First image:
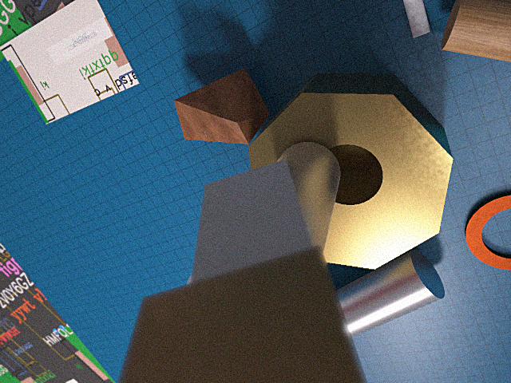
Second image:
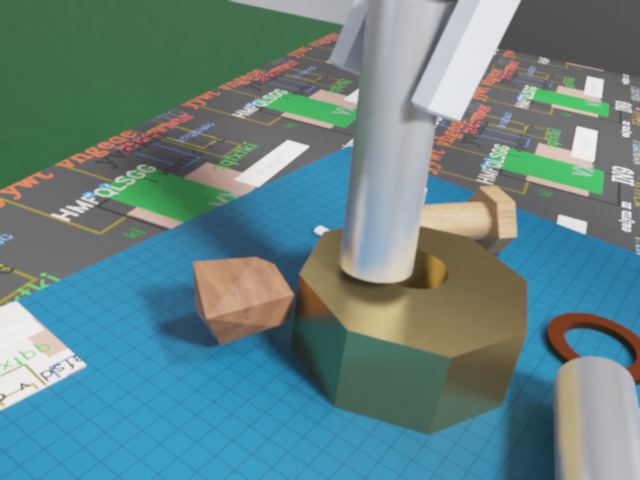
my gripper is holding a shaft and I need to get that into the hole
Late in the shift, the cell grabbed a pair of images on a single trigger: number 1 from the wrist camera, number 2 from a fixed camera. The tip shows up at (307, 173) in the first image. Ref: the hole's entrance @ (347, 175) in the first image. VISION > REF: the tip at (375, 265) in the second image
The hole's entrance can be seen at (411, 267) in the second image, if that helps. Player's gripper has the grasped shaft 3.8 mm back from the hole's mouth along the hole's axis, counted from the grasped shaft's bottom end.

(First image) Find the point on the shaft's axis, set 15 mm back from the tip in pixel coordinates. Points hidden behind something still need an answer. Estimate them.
(302, 184)
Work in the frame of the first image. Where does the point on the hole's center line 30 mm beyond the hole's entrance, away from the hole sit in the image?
(339, 208)
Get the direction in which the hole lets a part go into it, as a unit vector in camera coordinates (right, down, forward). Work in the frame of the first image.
[0.30, -0.47, 0.83]
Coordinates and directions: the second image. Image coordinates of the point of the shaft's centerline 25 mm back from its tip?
(383, 208)
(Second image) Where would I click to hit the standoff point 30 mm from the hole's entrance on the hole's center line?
(425, 204)
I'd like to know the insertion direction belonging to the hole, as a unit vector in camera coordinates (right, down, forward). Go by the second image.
[-0.11, 0.86, 0.50]
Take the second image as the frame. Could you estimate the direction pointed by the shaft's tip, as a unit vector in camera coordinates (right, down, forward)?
[-0.09, 0.92, 0.39]
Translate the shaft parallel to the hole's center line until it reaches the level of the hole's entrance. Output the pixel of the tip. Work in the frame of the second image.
(374, 273)
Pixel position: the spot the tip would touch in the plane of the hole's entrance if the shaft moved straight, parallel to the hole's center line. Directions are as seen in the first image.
(309, 169)
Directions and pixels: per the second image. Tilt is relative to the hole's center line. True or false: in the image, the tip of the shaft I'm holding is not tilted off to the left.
True
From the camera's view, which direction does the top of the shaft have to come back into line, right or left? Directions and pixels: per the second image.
Right
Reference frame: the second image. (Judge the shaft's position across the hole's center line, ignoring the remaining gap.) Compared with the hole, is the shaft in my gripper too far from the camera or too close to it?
It's too close to the camera.
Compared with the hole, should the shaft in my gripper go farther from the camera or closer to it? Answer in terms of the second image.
It should go farther from the camera.
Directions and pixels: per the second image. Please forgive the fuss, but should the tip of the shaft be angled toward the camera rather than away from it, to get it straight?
No
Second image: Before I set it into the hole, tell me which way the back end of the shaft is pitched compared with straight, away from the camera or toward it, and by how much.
Away from the camera by 7°
